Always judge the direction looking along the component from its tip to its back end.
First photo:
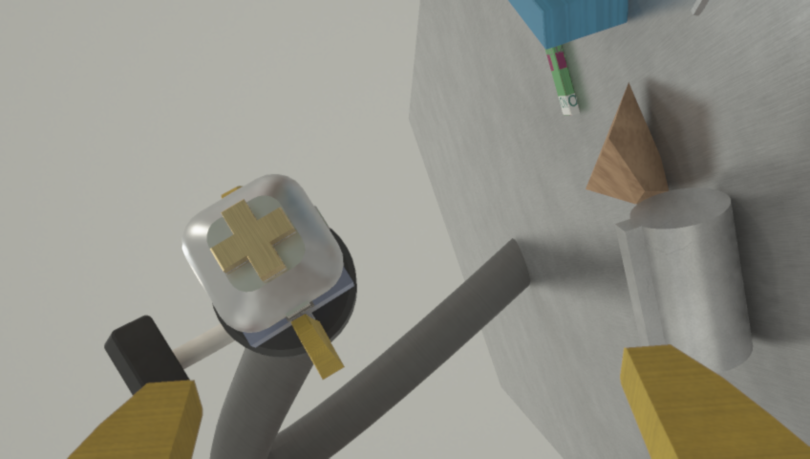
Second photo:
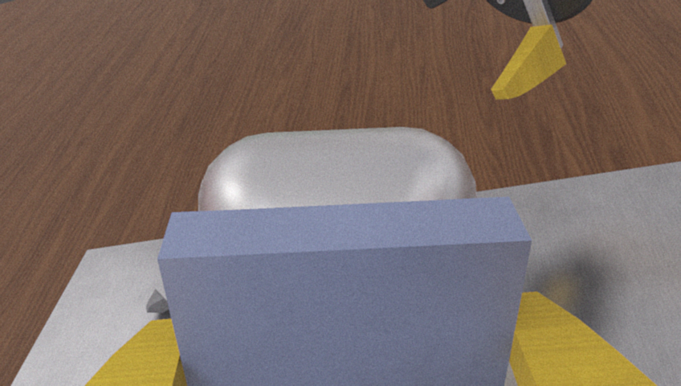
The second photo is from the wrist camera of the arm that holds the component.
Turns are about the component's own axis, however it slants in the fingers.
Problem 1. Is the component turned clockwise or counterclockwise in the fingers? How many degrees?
2 deg counterclockwise
